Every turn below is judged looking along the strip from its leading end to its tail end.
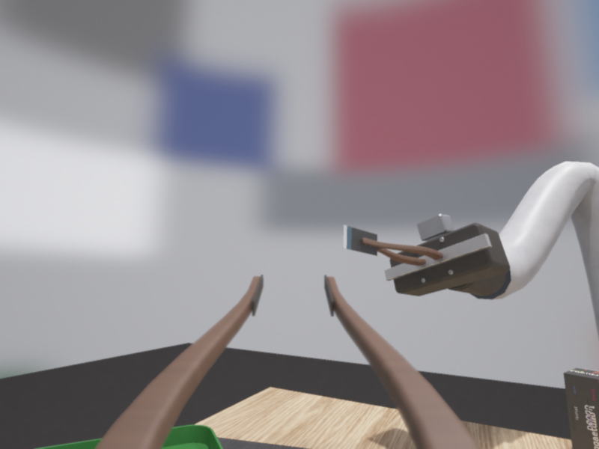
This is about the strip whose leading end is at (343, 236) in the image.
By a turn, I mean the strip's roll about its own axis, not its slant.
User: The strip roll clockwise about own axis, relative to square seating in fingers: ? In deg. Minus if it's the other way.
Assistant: 12

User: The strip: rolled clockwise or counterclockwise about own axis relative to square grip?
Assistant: clockwise
